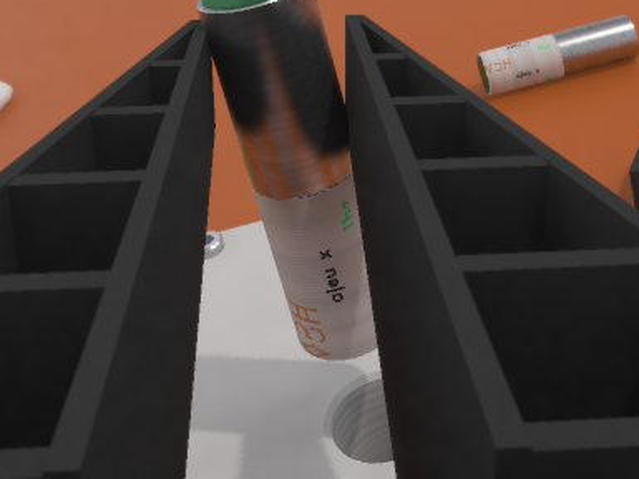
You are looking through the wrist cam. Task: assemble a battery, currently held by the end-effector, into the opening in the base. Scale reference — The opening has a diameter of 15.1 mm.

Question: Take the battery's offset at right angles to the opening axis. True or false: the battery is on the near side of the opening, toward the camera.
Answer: False
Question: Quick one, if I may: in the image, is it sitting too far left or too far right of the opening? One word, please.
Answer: left
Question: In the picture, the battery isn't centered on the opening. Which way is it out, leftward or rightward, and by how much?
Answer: Leftward, 1.0 mm
